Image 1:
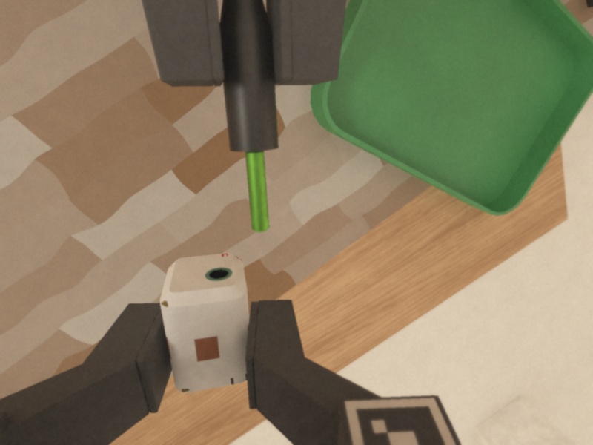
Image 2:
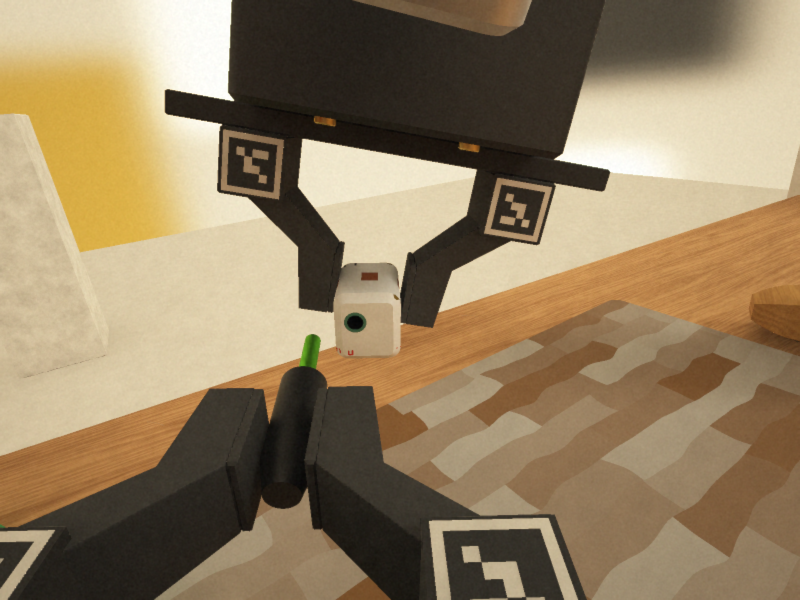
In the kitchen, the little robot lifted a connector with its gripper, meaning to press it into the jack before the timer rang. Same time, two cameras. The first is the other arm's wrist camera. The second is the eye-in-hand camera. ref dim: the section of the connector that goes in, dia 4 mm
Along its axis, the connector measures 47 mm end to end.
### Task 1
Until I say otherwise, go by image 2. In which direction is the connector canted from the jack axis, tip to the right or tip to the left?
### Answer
left
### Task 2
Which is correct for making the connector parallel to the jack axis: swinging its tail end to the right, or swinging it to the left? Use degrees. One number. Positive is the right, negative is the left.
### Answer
-1.8
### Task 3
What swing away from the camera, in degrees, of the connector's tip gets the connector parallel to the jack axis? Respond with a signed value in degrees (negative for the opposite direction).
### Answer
3.5
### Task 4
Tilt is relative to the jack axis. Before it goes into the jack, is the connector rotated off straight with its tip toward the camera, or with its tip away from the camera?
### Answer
It's rotated with its tip toward the camera.
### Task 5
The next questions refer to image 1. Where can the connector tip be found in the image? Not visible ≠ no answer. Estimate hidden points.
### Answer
(260, 230)
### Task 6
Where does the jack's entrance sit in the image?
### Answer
(218, 274)
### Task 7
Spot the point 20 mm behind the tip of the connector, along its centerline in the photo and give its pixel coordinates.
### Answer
(253, 139)
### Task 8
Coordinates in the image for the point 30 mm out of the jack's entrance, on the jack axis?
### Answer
(205, 142)
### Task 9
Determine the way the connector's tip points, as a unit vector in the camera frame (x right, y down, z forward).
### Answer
[0.04, 0.95, 0.30]
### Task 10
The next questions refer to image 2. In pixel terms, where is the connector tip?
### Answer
(313, 339)
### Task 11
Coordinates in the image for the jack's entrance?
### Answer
(355, 322)
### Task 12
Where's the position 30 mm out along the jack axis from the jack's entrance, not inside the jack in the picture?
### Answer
(348, 387)
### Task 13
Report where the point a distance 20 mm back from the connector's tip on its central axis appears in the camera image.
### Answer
(302, 390)
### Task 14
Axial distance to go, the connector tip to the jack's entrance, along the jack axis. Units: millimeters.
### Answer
10 mm
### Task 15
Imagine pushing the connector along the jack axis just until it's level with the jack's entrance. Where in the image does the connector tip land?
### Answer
(318, 320)
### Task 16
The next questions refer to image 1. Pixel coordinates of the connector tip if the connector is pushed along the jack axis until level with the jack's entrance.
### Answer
(262, 270)
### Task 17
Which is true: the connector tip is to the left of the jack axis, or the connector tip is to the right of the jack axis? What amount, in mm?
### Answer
10 mm right
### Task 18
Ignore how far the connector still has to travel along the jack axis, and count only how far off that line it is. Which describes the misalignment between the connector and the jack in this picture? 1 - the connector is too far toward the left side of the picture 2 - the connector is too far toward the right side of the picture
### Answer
2
